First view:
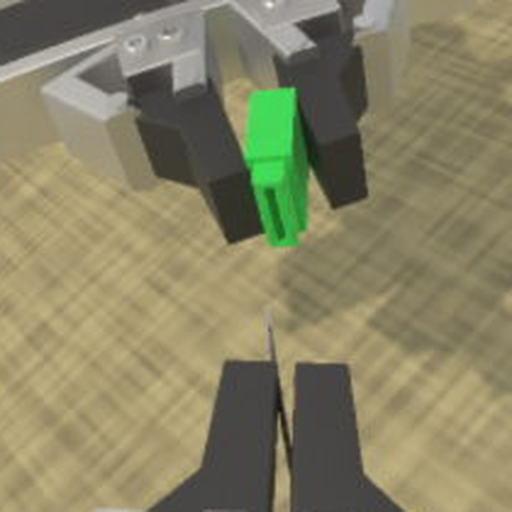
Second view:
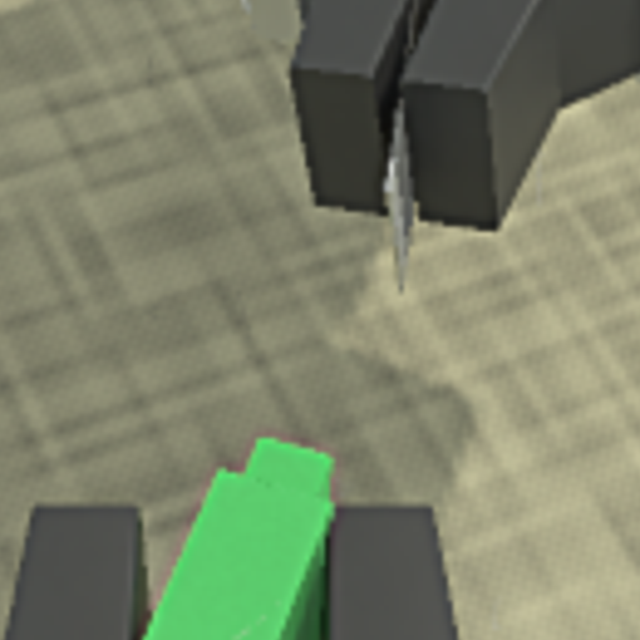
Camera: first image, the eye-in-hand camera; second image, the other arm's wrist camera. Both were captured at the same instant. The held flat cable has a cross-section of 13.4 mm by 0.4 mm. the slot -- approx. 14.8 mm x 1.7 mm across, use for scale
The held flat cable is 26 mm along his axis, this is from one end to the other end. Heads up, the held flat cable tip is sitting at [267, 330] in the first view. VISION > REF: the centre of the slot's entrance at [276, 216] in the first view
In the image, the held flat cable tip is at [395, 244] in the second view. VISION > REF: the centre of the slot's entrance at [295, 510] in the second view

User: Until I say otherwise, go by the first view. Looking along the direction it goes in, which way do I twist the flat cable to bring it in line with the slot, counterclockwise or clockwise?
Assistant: Twist it 8° counterclockwise.

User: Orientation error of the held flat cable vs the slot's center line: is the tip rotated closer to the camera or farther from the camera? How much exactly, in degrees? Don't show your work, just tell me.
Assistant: farther, 3 deg

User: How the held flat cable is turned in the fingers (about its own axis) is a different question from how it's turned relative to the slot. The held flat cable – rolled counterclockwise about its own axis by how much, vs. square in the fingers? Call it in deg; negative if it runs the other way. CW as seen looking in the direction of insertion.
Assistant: 1

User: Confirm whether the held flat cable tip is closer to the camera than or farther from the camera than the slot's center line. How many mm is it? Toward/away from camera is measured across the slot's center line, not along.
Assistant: closer, 2.5 mm
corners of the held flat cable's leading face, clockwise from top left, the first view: [265, 306], [267, 306], [270, 353], [267, 353]
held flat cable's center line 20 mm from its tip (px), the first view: [286, 435]
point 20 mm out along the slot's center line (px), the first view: [271, 302]
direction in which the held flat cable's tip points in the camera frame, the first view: [-0.18, -0.77, 0.61]
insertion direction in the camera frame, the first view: [0.01, -0.80, 0.60]
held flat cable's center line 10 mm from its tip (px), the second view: [406, 163]
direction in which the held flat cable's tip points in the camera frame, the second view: [-0.15, 0.80, -0.58]
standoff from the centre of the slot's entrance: 27.5 mm
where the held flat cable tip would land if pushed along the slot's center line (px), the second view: [293, 492]
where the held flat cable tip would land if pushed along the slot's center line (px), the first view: [274, 207]
